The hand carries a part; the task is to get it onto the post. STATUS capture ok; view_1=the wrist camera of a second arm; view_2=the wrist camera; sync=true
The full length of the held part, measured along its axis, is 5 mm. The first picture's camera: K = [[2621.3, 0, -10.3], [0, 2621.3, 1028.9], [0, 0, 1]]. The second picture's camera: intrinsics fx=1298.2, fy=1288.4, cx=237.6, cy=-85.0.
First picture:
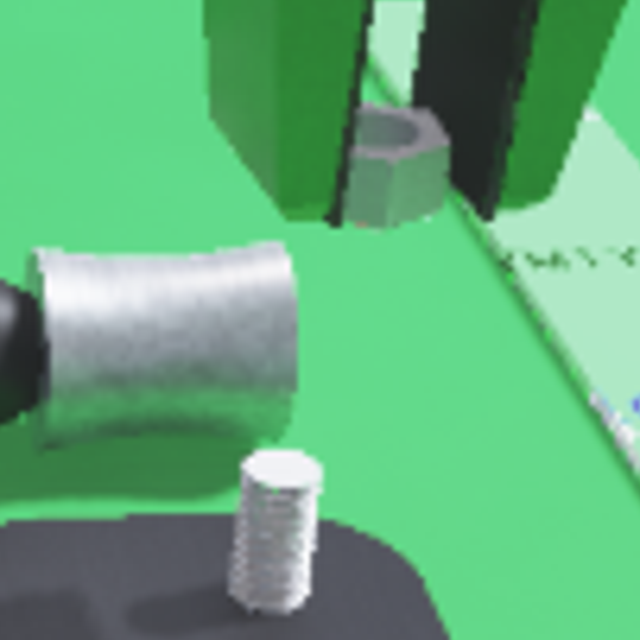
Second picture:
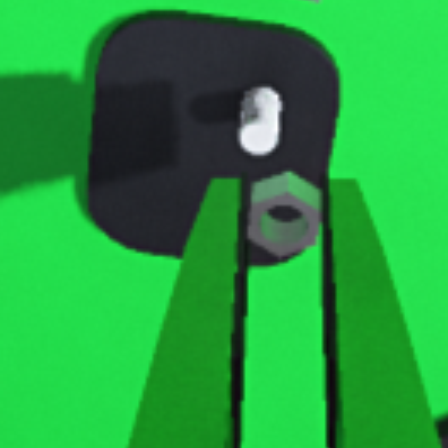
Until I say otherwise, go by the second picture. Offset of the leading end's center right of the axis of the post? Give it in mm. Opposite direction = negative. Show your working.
Leading end at [285, 202], post at [258, 138]
Gap along the axis ≈ 19.2 mm
Pushed straight on, it lands at [289, 128]
Its miss has a component of 30.6 px right
Scale that way ≈ 6.49 px/mm
Offset = 30.6 / 6.49 = 4.7 mm
So: 4.7

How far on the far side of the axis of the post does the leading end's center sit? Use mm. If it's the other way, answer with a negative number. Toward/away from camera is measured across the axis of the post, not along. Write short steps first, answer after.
The second picture: leading end at [285, 202], post at [258, 138]
The first picture: leading end at [365, 201], post at [281, 467]
Let g be the gap along the axis, d the offset away from the second picture's camera, and s the offset to the right in the second picture
s ≈ 4.7 mm
In the second picture it looks 8.5 mm out along the axis: 0.55 g + 0.84 d - 0.02 s = 8.5
In the first picture it looks 18.6 mm out along the axis: 0.88 g - 0.45 d + 0.14 s = 18.6
Solving: g = 19.2 mm, d = -2.3 mm
So: -2.3

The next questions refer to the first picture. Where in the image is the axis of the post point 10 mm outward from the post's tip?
[295, 341]

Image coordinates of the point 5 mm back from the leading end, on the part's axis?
[373, 131]

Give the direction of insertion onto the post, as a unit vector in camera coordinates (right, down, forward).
[-0.02, 0.76, 0.65]

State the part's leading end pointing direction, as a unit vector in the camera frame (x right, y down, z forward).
[-0.02, 0.76, 0.65]

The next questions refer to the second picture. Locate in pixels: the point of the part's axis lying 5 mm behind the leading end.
[284, 224]

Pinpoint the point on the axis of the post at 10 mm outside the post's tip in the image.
[254, 175]

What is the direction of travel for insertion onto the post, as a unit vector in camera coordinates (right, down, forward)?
[0.07, -0.40, 0.92]

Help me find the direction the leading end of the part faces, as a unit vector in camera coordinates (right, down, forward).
[0.07, -0.40, 0.92]

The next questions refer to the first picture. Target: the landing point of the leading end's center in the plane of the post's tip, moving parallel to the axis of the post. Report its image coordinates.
[335, 448]

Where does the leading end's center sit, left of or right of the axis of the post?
right

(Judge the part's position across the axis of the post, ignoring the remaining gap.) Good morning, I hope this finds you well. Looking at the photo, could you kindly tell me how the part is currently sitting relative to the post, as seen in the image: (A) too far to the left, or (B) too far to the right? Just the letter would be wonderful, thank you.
B
